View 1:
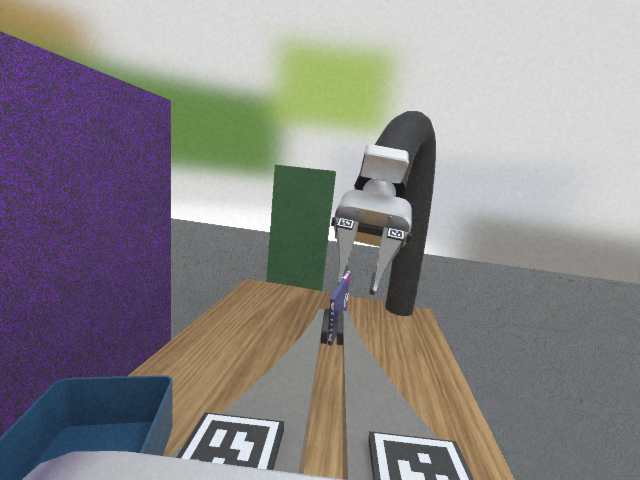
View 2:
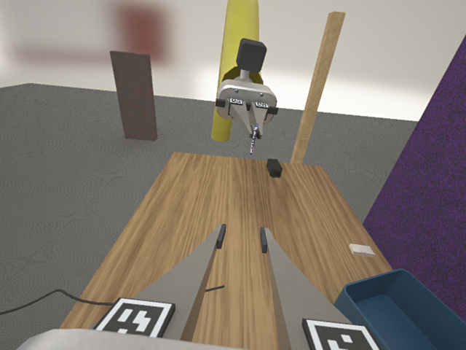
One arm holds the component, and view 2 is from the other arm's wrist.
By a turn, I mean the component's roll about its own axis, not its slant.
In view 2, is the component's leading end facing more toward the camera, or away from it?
Toward
